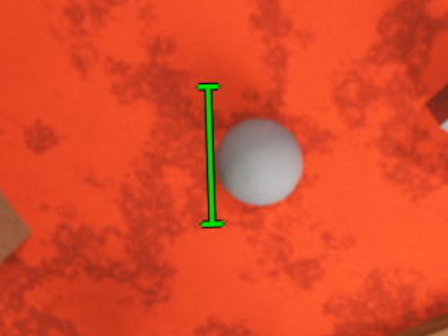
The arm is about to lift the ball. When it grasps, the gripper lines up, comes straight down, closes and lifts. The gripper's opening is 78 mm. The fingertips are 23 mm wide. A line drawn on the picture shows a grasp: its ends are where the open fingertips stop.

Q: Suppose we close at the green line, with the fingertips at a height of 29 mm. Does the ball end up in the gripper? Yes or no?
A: No
